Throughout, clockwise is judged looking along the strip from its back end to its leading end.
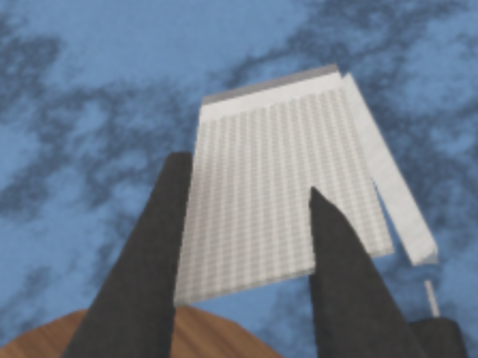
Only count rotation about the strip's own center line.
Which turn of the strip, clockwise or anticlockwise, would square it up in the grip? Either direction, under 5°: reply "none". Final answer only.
Clockwise
